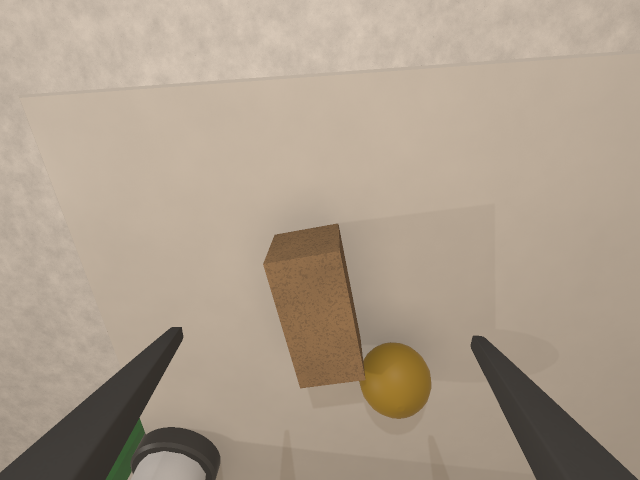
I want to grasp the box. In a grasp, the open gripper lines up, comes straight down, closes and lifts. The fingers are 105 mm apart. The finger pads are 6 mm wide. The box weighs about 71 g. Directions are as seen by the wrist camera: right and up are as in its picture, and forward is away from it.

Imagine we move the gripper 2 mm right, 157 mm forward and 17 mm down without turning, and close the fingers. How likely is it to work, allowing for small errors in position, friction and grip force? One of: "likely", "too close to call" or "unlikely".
likely
